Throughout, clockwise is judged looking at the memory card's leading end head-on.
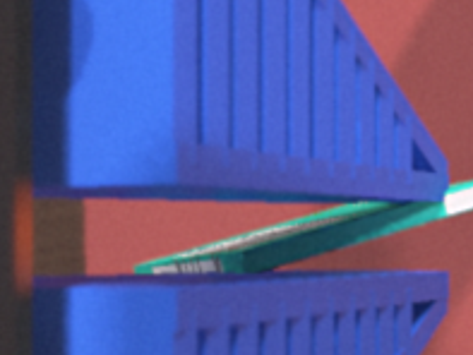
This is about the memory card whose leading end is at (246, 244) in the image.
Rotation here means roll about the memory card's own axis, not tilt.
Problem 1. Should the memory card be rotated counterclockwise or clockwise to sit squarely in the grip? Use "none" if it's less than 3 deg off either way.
counterclockwise
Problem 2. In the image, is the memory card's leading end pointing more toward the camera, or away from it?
away
